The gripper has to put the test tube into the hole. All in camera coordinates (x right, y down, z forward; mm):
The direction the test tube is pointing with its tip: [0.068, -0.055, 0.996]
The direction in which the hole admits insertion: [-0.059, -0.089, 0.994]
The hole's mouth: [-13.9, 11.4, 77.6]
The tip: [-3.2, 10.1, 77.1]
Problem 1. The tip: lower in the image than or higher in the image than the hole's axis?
Higher
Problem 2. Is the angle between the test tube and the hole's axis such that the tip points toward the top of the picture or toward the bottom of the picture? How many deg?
Down, 2 deg
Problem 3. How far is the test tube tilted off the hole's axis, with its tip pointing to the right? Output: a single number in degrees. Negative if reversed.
7
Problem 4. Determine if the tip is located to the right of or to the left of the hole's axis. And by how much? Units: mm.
Right, 10.7 mm
